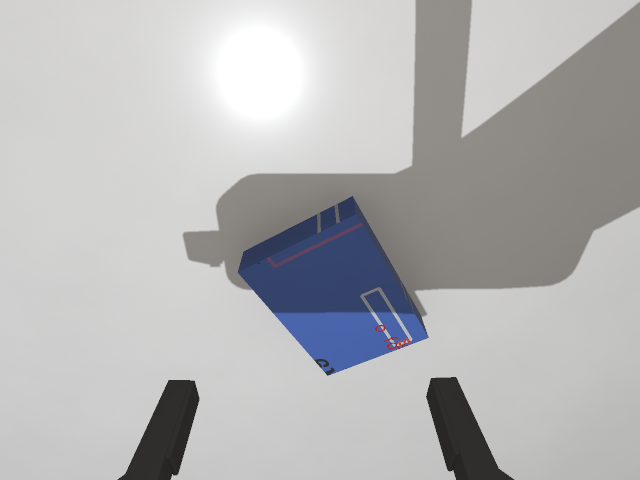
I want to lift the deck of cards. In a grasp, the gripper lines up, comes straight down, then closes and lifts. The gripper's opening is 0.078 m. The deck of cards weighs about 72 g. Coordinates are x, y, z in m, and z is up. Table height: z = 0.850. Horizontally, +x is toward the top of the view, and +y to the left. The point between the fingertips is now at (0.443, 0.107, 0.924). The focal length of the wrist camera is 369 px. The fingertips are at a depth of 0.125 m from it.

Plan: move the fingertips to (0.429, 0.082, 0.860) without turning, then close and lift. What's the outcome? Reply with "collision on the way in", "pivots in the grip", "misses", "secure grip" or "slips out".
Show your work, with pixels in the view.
Open fingertips: (284, 292) and (438, 291)
Their height above the table: 0.010 m
Way in: a finger hits the deck of cards at (281, 310).
Answer: collision on the way in
